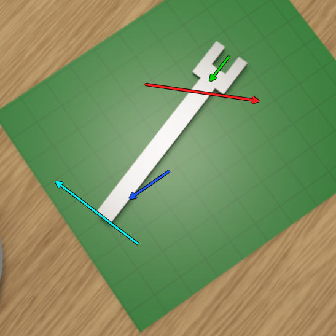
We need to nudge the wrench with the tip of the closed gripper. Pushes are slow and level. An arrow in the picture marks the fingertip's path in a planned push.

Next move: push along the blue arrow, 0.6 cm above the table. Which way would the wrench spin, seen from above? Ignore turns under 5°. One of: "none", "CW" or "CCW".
none
